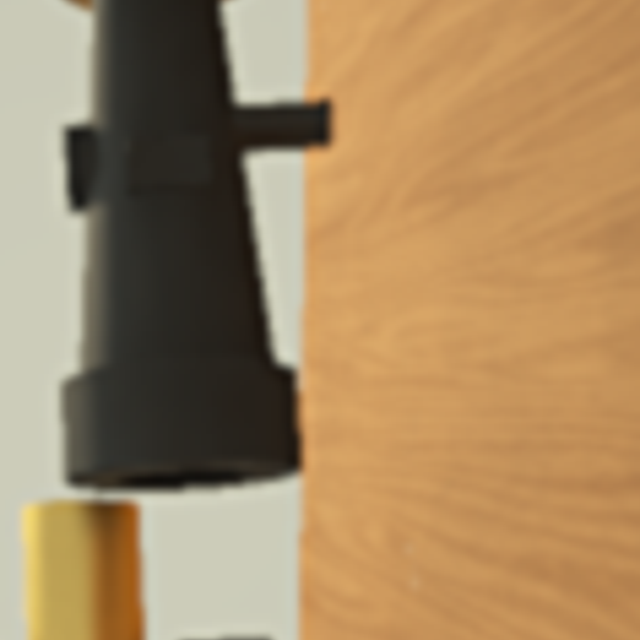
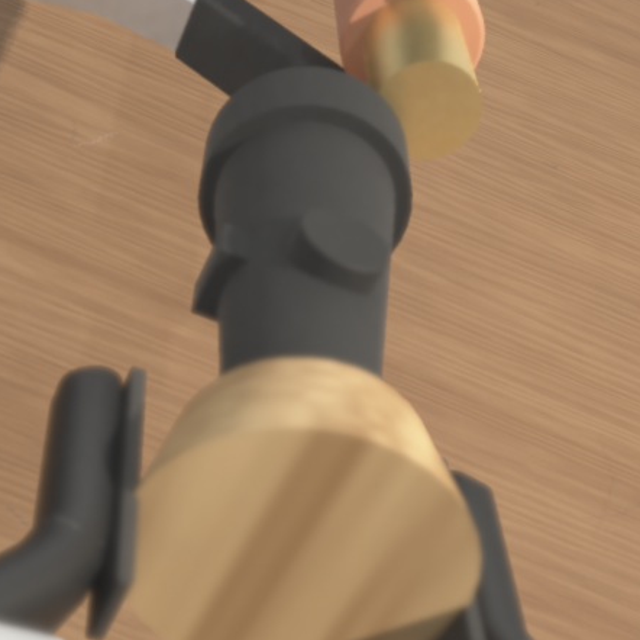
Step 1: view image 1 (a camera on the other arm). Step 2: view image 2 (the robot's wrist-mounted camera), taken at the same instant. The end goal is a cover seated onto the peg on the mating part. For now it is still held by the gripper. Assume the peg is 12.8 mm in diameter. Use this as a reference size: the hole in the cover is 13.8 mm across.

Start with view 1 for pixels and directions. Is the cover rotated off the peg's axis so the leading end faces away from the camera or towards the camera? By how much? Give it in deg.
Away, 2.6 degrees
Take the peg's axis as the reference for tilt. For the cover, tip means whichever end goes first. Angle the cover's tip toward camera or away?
toward
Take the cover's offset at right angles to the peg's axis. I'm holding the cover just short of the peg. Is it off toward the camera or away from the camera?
It's off toward the camera.
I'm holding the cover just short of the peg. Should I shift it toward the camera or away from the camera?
I should shift it away from the camera.
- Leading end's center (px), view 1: (184, 478)
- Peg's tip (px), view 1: (80, 507)
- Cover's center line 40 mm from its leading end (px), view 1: (162, 101)
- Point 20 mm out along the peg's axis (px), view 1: (73, 328)
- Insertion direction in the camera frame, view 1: [0.05, 0.98, -0.20]
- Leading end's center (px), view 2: (305, 160)
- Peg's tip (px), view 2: (427, 111)
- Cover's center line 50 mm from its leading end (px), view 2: (299, 431)
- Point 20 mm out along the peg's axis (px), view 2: (447, 200)
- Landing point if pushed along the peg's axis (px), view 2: (305, 158)
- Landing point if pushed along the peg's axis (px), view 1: (184, 485)
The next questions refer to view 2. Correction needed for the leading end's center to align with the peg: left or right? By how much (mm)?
Right, 15 mm
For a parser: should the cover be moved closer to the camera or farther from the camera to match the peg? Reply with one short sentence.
It should be moved closer to the camera.
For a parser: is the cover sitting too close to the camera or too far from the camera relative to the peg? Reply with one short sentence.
It is too far from the camera.
